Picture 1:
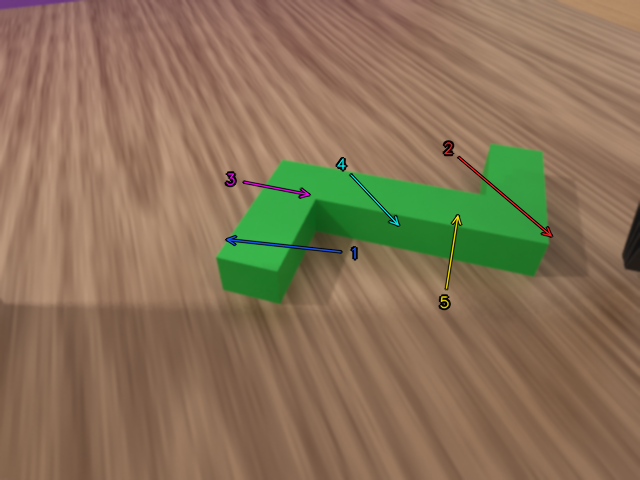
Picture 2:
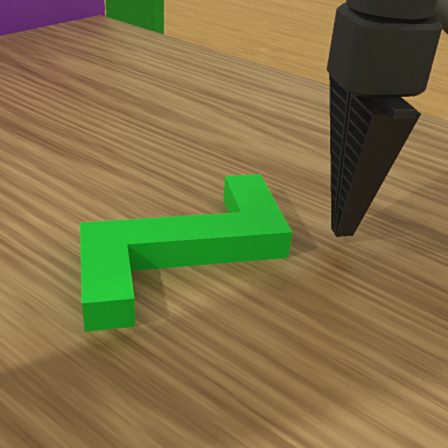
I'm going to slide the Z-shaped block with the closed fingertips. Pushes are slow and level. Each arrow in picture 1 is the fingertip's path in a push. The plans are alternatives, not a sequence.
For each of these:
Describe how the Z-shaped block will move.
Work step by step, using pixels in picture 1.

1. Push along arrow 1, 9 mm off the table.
Center of mass: [398, 213]
Path: [340, 251] to [227, 239]
Looking along the push, its line passes 32 mm left of the center of mass.
Pushing on the left turns it clockwise.
Answer: It slides, and turns clockwise by about 10° (seen from above).

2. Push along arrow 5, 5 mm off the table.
Center of mass: [398, 213]
Path: [446, 288] to [457, 216]
Looking along the push, its line passes 31 mm right of the center of mass.
Pushing on the right turns it counterclockwise.
Answer: It slides, and turns counterclockwise by about 25° (seen from above).

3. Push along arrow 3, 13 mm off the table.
Center of mass: [398, 213]
Path: [244, 182] to [308, 194]
The line of the push goes through the center of mass.
That leaves almost no lever to turn it.
Answer: It slides along with almost no turn.
